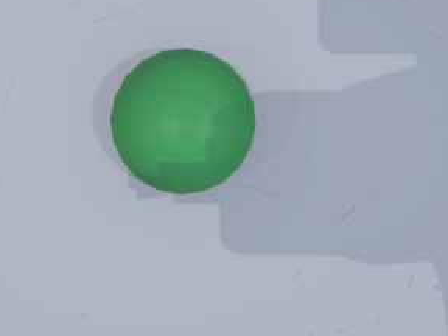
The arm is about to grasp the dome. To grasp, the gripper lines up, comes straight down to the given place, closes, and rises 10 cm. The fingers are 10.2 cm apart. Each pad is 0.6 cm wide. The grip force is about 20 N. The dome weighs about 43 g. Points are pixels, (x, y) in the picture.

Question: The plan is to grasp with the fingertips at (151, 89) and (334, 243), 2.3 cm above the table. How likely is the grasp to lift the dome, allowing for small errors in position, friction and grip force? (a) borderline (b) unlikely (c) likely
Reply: b
